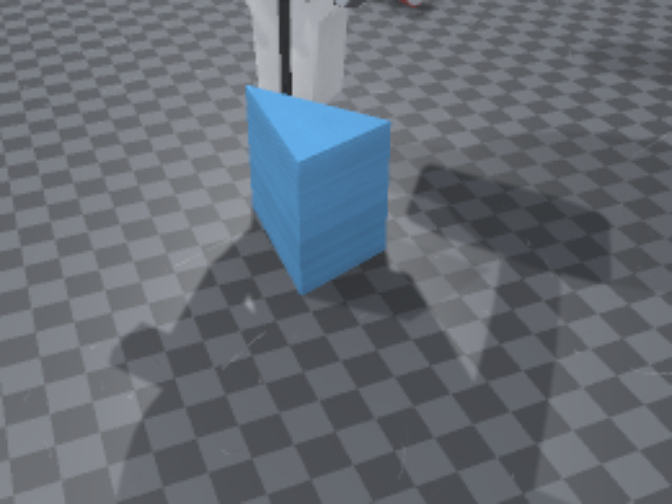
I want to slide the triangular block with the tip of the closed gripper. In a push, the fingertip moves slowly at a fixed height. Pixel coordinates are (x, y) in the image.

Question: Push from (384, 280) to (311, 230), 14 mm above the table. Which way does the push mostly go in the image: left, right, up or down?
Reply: left

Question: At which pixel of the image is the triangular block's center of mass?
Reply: (310, 187)

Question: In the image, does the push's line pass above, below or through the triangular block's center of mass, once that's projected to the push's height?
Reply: Below it

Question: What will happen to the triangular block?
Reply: It slides, and turns clockwise by about 25° (seen from above).
